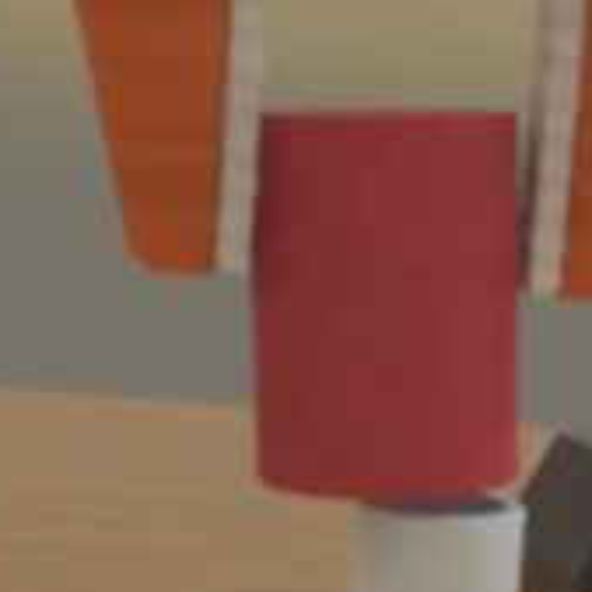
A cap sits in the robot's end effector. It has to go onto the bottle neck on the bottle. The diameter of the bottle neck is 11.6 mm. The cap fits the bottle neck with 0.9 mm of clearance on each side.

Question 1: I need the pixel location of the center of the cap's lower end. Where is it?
(388, 478)

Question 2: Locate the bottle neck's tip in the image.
(440, 501)

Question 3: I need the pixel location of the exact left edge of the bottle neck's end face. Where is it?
(357, 494)

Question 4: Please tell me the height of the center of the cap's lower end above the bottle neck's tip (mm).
1.3 mm

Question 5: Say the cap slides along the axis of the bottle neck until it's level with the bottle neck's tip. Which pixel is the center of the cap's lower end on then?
(387, 496)

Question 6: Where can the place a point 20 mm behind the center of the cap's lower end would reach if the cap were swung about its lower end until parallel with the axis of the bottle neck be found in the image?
(409, 184)
